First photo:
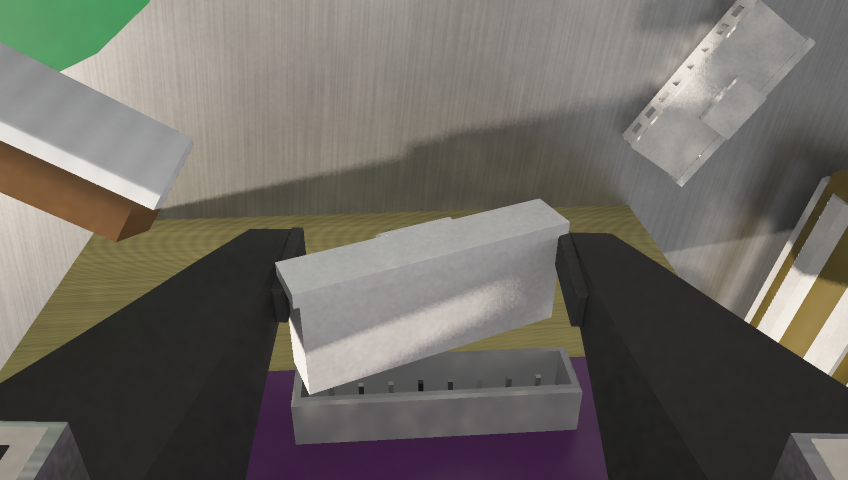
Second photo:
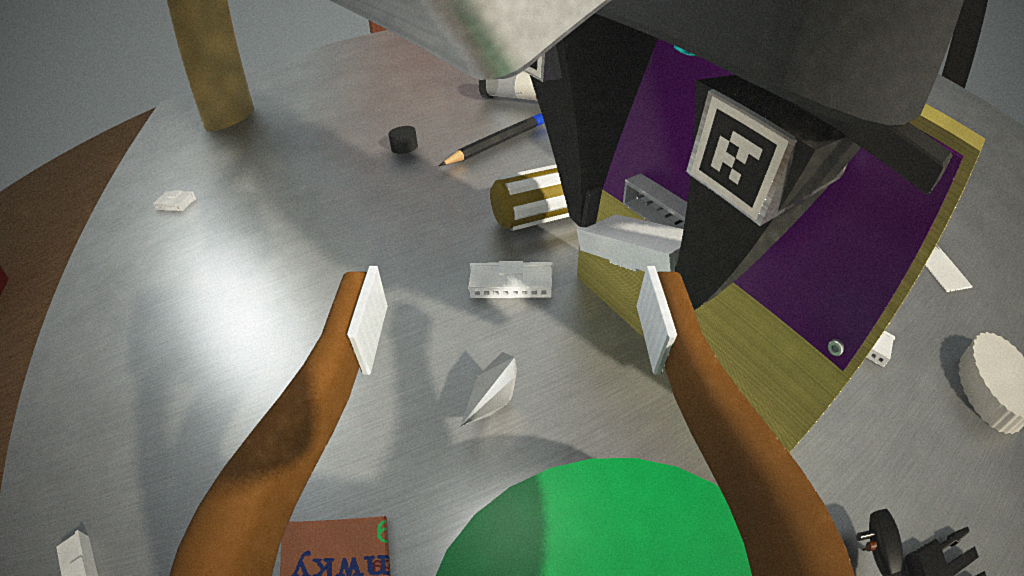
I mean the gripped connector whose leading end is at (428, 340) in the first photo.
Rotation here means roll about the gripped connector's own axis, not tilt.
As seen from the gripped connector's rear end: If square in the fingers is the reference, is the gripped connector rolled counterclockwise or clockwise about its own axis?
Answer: counterclockwise

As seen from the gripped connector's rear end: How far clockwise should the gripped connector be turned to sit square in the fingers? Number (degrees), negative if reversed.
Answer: 26

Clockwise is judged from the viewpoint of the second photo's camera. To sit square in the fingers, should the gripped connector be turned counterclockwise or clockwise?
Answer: clockwise
